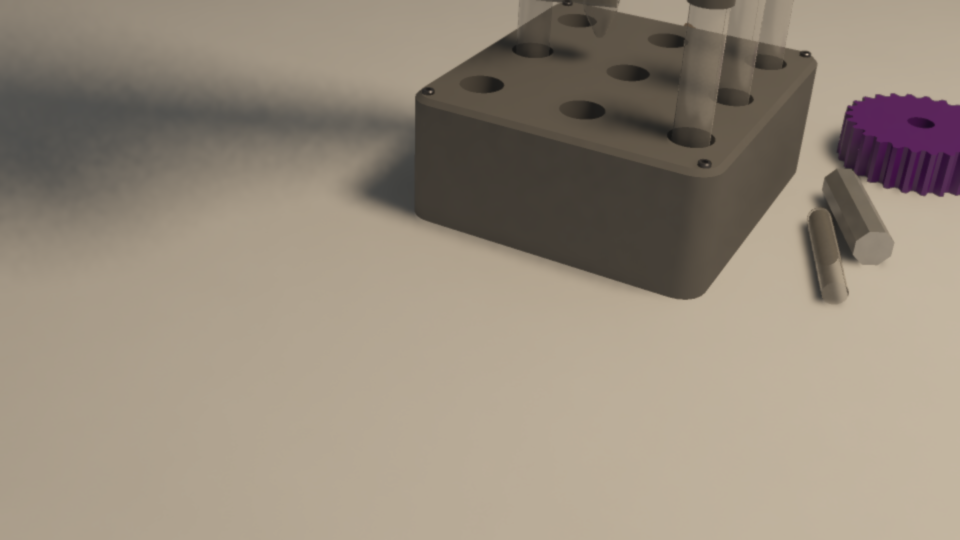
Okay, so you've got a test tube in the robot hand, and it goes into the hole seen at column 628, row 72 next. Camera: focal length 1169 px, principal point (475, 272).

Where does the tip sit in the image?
(599, 35)
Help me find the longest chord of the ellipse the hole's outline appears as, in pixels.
44 px
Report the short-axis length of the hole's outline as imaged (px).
16 px
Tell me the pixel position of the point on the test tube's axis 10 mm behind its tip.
(600, 9)
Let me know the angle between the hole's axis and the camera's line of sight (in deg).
68°
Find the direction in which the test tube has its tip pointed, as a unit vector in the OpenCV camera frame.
[0.04, 0.75, 0.66]
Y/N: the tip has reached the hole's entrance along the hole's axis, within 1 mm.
No
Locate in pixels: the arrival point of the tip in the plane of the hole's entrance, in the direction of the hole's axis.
(597, 60)
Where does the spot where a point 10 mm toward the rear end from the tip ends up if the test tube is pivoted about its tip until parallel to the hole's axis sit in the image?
(602, 7)
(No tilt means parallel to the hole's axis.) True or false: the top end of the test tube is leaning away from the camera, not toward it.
False
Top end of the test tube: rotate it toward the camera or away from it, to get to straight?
Away
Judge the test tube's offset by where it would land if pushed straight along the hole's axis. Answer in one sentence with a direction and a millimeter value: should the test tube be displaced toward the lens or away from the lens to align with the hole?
It should be displaced 9.2 mm toward the lens.
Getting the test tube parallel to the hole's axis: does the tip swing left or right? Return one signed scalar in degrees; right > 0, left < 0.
-3
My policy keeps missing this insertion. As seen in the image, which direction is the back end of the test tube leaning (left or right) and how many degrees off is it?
Left, 3 degrees
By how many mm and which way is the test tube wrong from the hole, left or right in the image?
10.9 mm left
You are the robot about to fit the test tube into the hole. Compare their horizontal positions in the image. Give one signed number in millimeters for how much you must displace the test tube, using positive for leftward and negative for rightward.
-10.9 mm
